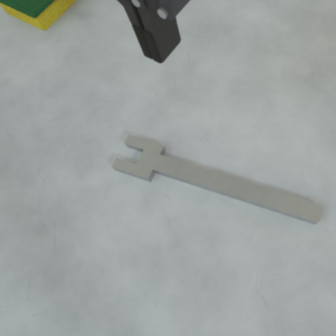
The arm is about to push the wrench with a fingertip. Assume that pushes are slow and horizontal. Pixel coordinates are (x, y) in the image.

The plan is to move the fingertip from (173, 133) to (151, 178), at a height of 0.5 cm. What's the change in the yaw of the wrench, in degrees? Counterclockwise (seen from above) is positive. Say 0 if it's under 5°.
22
